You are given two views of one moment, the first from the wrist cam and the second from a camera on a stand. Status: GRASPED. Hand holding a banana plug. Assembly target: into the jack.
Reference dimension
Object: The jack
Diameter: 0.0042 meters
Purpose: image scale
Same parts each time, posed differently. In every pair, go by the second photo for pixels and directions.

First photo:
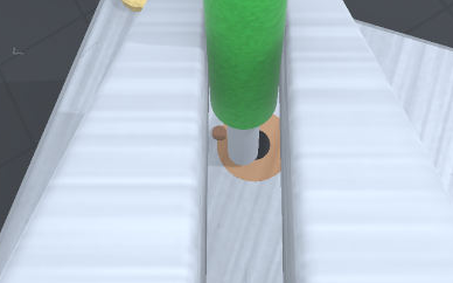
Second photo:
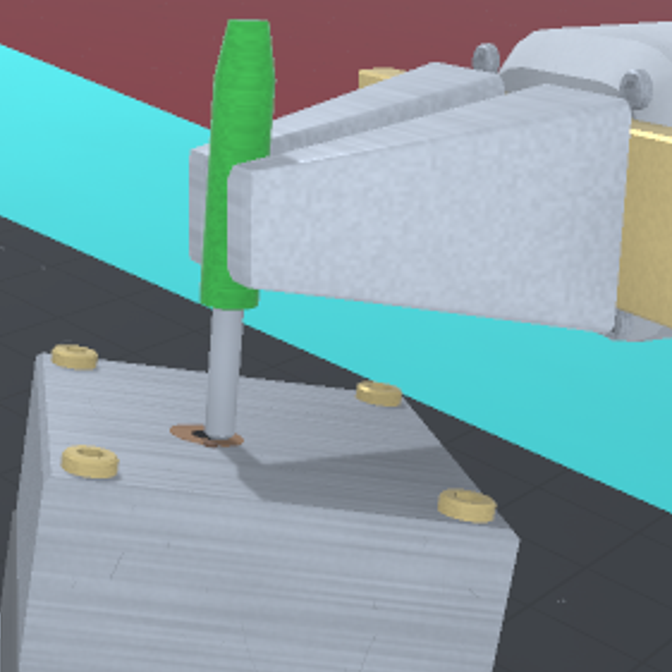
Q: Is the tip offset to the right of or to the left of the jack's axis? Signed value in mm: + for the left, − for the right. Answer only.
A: -1.7
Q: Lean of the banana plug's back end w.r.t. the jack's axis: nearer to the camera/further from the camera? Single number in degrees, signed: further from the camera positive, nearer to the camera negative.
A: -2
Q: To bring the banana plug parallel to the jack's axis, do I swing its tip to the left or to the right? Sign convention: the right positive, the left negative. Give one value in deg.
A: -5
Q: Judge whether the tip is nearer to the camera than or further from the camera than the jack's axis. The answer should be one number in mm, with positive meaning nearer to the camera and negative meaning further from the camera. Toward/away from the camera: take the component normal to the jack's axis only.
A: +0.8

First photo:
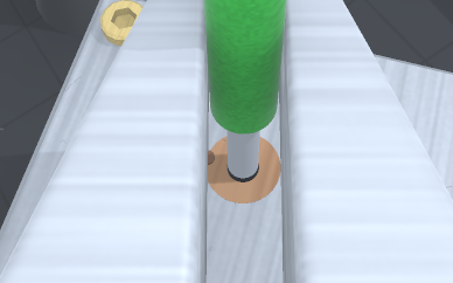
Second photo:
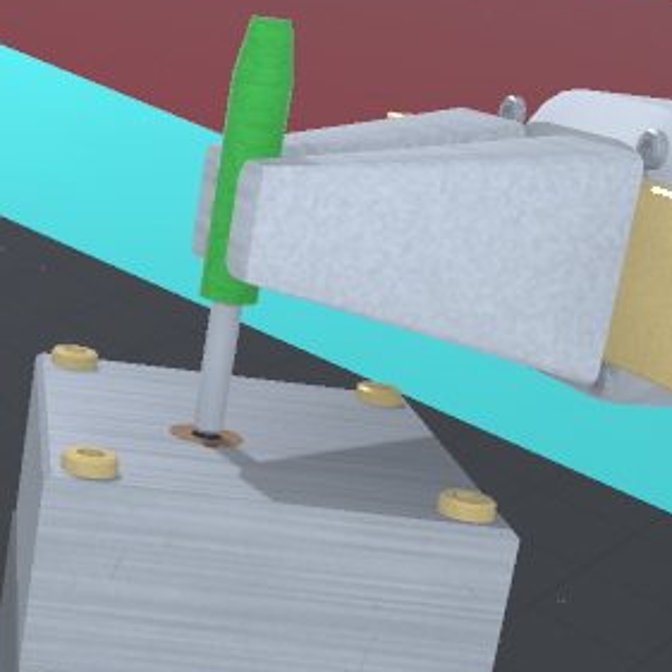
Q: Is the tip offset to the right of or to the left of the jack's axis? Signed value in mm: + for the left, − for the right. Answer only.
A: 0.0
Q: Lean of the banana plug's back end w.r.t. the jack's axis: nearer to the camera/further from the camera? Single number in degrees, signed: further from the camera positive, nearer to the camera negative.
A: 0
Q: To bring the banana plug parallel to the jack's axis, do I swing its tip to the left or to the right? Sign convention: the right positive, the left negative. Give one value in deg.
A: 0
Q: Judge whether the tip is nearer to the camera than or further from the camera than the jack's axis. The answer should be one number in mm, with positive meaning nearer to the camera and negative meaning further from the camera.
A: 0.0

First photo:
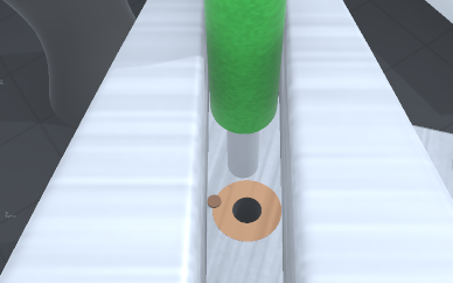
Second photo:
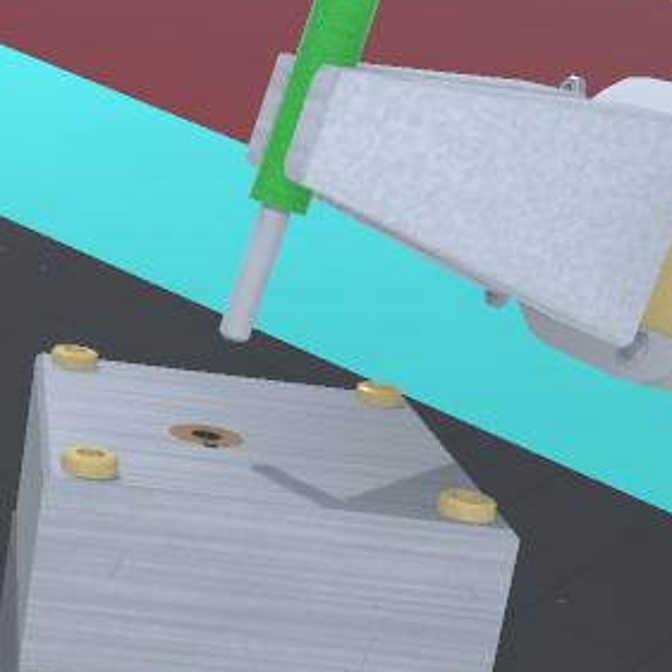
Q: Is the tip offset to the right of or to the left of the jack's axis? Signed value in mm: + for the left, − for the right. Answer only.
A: -1.4
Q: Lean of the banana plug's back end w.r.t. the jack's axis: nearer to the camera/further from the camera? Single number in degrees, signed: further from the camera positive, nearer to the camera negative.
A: +4
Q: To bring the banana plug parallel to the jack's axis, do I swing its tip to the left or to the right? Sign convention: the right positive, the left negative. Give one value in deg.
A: +10
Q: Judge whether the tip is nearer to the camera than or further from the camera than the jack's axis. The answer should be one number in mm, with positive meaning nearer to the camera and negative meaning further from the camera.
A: +0.2

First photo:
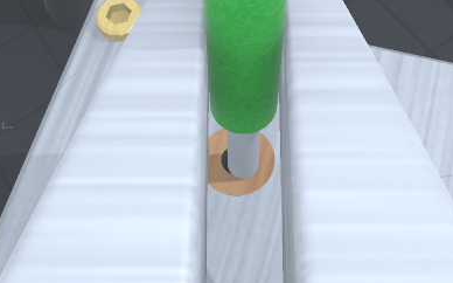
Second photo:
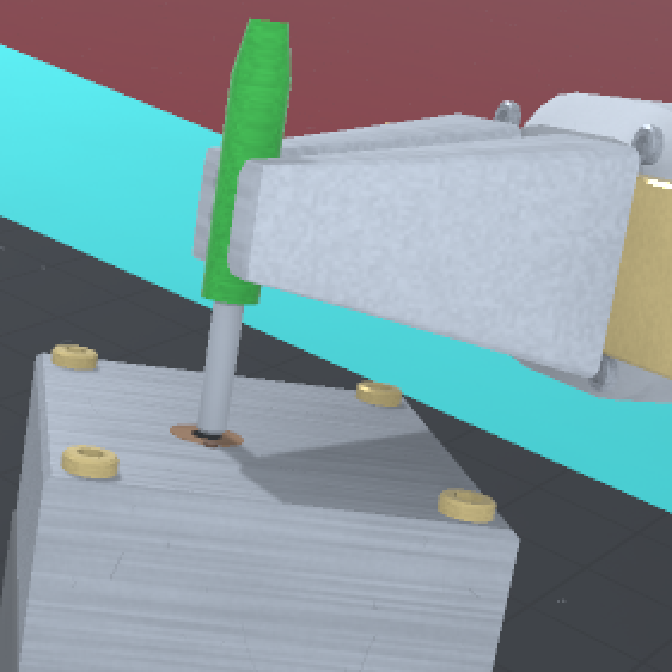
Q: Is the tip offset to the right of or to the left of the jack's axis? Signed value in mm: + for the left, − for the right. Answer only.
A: -0.5
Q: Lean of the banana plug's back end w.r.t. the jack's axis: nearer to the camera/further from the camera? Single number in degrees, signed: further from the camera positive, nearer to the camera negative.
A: +2
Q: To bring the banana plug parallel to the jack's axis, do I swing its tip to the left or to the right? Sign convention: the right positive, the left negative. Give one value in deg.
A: -1
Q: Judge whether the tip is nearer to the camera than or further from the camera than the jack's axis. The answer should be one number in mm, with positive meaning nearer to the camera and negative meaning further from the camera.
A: -1.1
